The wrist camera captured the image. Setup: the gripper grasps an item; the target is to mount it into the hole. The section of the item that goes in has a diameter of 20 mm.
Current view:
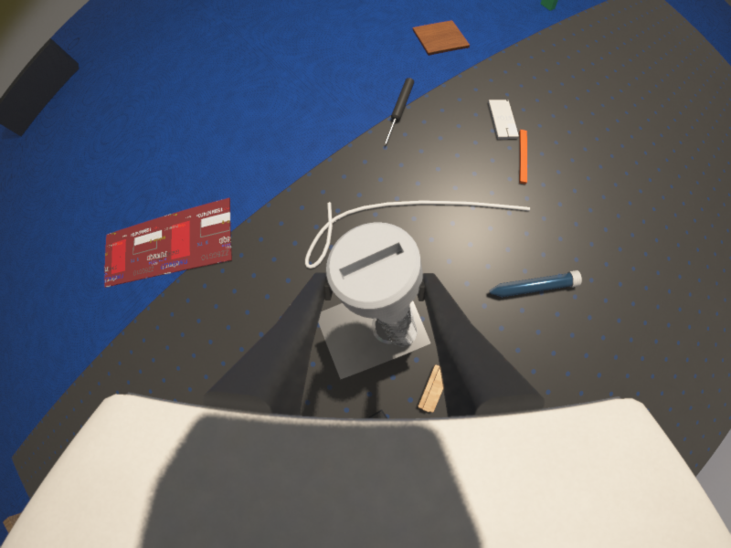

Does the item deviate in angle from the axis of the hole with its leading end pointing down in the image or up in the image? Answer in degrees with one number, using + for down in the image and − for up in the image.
14.7
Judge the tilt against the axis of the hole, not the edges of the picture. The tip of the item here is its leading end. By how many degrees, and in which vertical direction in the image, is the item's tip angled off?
14.7° down
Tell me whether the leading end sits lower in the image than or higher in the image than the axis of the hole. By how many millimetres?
lower, 5.0 mm
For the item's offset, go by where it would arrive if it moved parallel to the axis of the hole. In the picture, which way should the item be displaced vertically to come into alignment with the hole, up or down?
Up
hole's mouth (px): (389, 325)
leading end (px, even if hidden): (402, 332)
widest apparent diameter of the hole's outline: 30 px
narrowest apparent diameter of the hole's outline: 30 px
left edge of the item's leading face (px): (389, 333)
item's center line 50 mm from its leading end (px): (392, 309)
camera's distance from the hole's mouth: 24.7 cm
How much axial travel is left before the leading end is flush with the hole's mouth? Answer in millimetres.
Unclear from nearly end-on: probably 0 to 24 mm. A look from the side would help.
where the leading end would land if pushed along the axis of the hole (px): (403, 332)
